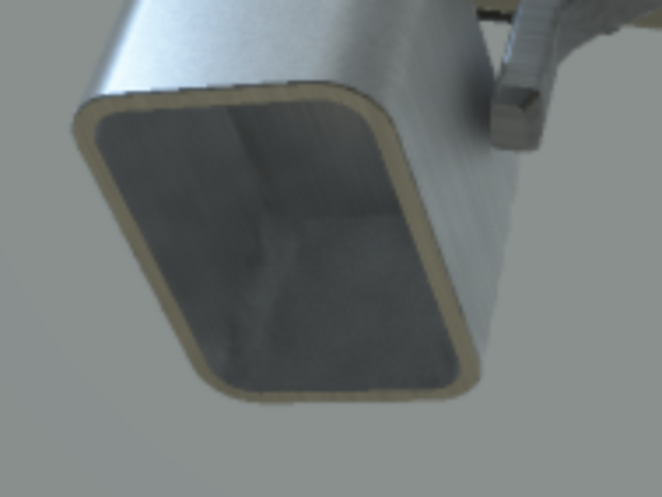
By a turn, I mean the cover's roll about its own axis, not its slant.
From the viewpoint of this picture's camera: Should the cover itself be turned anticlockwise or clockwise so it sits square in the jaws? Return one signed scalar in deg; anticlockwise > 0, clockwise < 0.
-13
